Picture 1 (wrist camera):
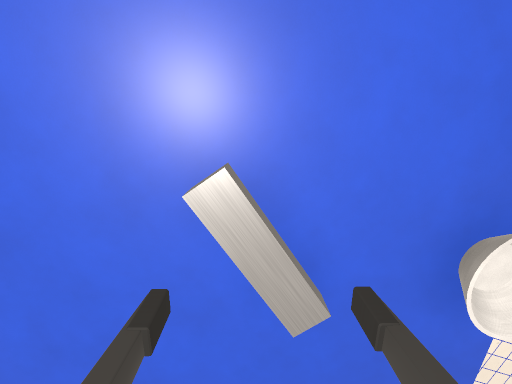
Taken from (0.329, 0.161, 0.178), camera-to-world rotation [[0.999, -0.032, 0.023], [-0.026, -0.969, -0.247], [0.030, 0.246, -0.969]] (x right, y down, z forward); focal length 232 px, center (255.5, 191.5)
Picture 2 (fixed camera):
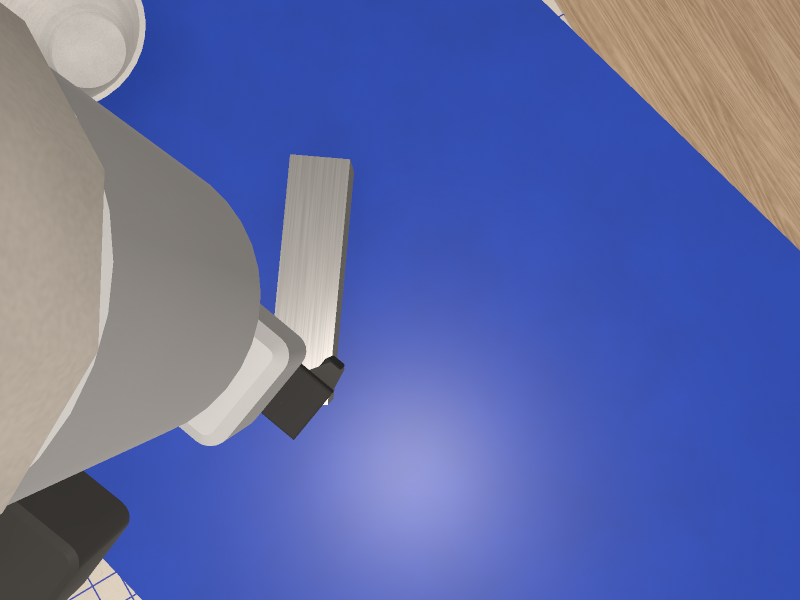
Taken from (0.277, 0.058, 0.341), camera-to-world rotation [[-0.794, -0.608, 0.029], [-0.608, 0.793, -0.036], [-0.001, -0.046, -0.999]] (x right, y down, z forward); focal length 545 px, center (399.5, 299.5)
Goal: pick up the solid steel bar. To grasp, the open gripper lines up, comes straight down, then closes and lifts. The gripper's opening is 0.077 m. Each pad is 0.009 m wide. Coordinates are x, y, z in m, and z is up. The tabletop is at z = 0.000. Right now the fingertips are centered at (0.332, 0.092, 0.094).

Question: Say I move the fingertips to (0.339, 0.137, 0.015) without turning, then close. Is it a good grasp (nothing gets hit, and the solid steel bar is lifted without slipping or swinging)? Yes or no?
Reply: No
